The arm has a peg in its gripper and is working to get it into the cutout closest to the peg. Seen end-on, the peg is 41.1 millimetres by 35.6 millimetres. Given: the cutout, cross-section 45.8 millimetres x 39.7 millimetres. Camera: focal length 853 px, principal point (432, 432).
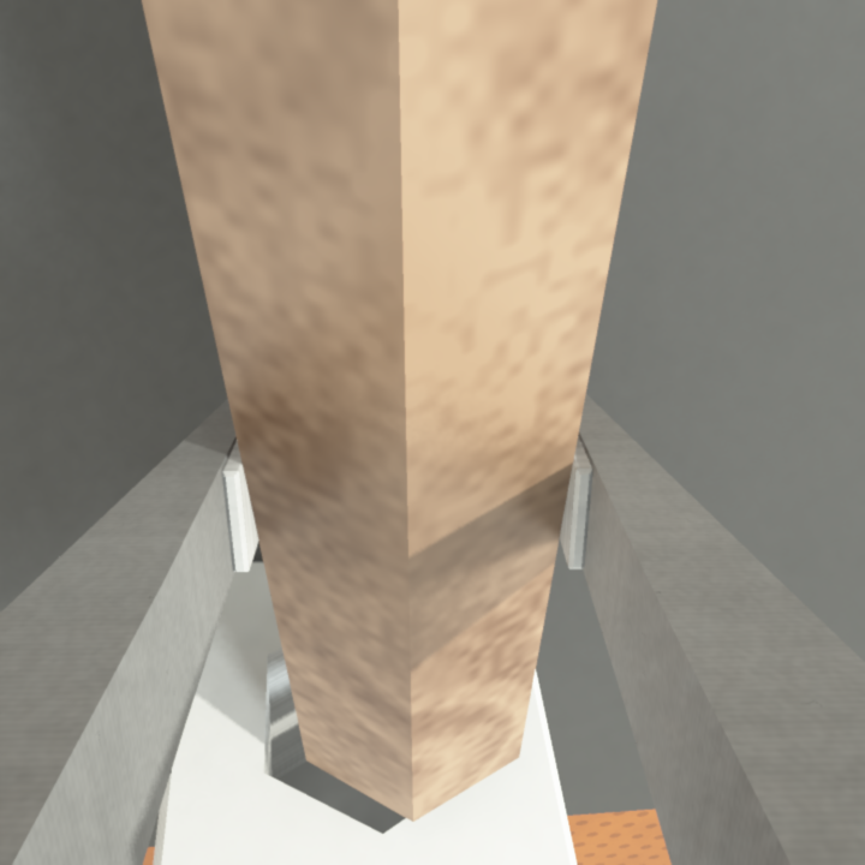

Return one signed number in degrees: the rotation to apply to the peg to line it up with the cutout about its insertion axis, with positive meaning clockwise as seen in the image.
-5.1
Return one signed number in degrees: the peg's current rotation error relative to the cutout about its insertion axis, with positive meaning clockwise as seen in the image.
5.1
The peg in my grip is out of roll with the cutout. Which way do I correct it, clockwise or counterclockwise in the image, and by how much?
Counterclockwise, by 5.1°.
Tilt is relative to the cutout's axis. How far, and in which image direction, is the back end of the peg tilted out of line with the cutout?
6.0° to the left
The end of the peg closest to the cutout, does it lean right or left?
It leans right.
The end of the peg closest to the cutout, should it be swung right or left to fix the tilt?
It should be swung left.
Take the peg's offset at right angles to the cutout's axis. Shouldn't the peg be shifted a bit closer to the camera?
No
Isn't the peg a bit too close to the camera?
Yes
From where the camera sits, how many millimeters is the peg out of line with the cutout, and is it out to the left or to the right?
6.6 mm, to the right
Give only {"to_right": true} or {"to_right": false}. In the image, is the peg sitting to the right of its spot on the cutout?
{"to_right": true}
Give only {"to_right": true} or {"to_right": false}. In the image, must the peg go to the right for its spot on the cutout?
{"to_right": false}
